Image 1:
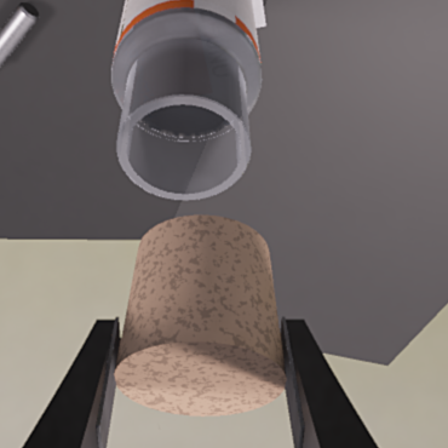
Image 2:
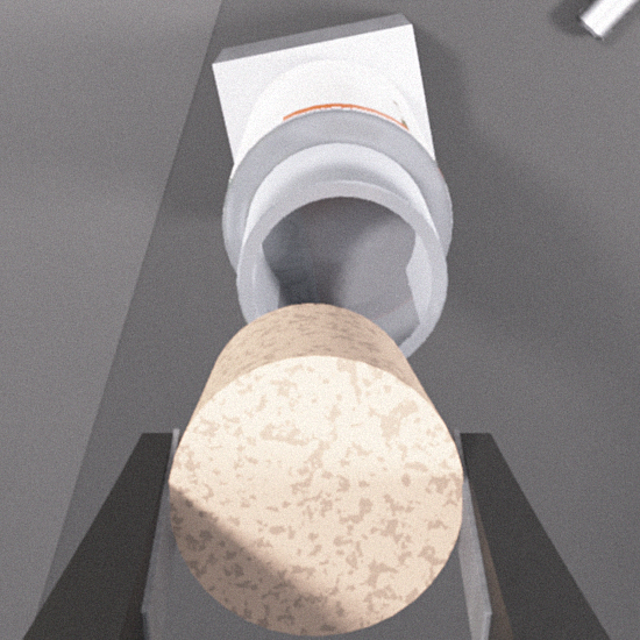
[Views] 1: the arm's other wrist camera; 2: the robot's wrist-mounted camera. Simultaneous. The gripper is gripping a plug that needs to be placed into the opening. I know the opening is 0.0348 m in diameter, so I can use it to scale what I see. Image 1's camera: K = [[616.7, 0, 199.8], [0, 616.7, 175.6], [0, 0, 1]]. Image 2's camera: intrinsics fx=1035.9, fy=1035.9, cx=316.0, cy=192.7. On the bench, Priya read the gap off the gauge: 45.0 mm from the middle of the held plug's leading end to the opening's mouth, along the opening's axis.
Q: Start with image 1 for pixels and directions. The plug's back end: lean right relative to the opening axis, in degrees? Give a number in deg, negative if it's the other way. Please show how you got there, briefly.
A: Leading end at (203, 256)
30 mm back along its center line: (200, 372)
If it were straight, that would be at (203, 364)
The difference has a component of 2.7 px left
At about 4.77 px/mm, that's 2.7 / 4.77 = 0.6 mm
Its back end leans asin(0.6 / 30) = 1° that way, so its leading end points right
Answer: -1
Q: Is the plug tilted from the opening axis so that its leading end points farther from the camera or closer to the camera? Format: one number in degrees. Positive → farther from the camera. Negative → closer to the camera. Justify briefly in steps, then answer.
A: If it were straight, the plug would be seen about 48° from end-on
It's seen about 55° from end-on
Its back end leans 55 - 48 = 7° farther from the camera, so its leading end points closer to the camera
Answer: -7
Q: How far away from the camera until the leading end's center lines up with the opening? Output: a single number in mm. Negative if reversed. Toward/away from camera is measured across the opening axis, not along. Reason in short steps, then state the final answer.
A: Image 1: leading end at (203, 256), opening at (183, 152)
Image 2: leading end at (311, 406), opening at (342, 283)
Let g be the gap along the axis, d the offset away from image 1's camera, and s the offset to the right in image 1
s ≈ 5.8 mm
In image 1 it looks 25.2 mm out along the axis: 0.63 g + 0.78 d - 0.02 s = 25.2
In image 2 it looks 18.2 mm out along the axis: 0.34 g - 0.93 d - 0.1 s = 18.2
Solving: g = 44.9 mm, d = -3.8 mm
Answer: 3.8
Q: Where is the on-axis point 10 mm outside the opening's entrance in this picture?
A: (183, 173)
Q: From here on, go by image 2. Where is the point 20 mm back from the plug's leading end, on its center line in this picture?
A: (314, 458)
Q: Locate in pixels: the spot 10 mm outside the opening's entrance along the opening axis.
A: (343, 301)
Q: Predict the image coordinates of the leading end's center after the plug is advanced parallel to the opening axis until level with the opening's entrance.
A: (311, 300)
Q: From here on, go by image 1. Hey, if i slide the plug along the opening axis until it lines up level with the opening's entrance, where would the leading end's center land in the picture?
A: (203, 142)
